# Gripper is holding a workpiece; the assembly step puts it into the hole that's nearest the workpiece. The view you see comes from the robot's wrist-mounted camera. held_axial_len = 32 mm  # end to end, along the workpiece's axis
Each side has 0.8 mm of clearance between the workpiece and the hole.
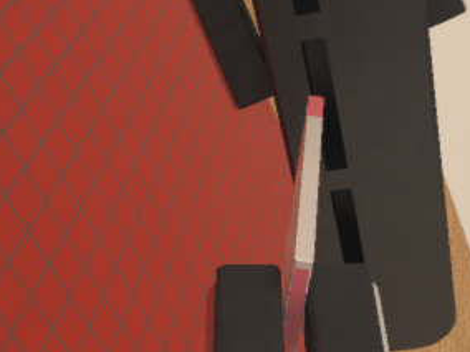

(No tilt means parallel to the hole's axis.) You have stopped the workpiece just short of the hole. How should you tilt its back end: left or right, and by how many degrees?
Right, 6.4°
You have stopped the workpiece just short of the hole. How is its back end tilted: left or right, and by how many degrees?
Left, 6.4°
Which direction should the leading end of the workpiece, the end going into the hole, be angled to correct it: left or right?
left
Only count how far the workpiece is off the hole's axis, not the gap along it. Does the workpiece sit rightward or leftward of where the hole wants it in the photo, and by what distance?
Leftward, 4 mm
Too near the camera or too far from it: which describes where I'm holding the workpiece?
Too far from it.
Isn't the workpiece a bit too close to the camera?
No
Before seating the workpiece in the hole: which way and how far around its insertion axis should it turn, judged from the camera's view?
counterclockwise 16.9°
